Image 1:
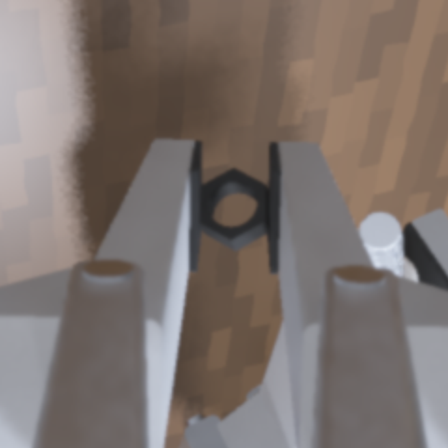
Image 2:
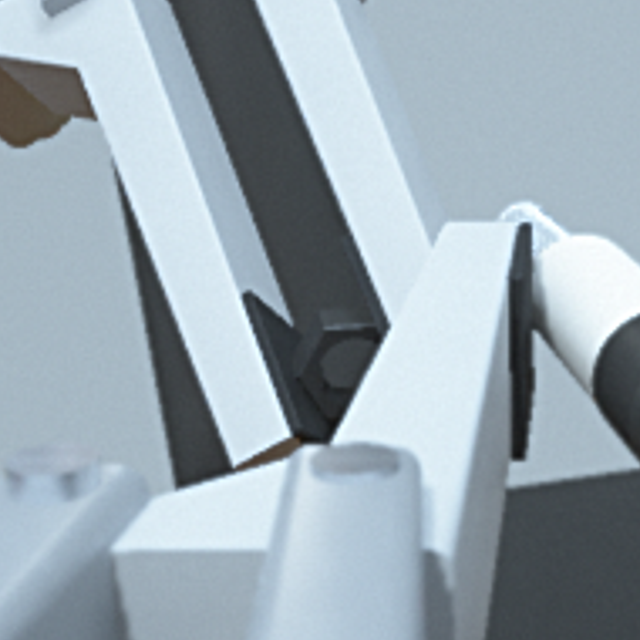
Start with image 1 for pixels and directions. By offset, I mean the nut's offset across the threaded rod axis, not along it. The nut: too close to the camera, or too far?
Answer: Too far
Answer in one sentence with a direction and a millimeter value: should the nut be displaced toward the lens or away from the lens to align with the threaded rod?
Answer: It should be displaced 8 mm toward the lens.
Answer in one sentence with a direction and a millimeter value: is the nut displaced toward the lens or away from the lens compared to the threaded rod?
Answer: It is displaced 8 mm away from the lens.
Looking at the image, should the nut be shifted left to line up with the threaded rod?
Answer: No
